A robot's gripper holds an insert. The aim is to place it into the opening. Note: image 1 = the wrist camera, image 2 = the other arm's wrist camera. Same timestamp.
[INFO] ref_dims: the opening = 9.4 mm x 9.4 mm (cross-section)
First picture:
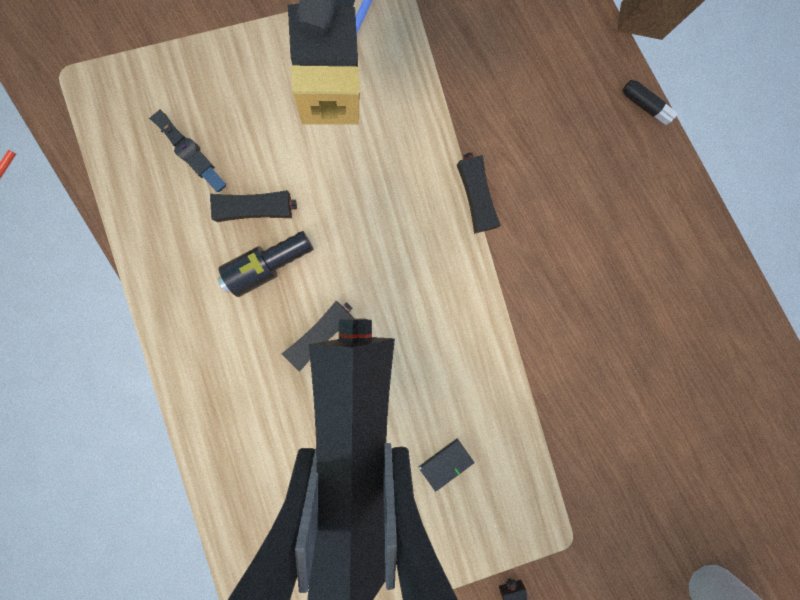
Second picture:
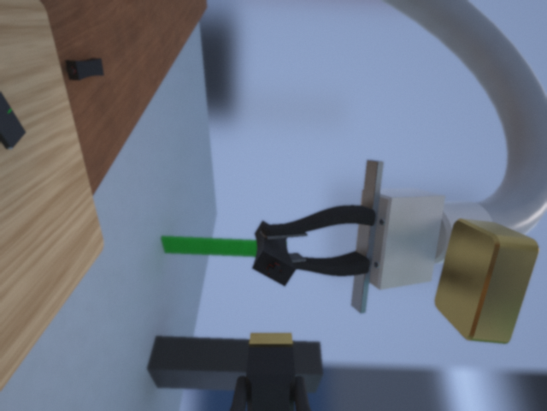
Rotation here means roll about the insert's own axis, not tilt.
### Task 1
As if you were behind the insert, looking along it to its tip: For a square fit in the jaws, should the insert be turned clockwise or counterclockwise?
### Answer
clockwise
